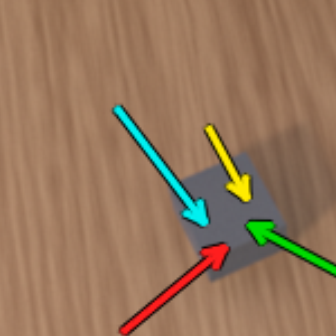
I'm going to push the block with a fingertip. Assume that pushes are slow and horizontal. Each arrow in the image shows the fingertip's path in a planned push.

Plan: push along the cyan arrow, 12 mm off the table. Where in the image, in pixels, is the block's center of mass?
[228, 216]

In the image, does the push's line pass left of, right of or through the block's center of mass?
Left of it

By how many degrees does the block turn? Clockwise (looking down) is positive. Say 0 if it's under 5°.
-45
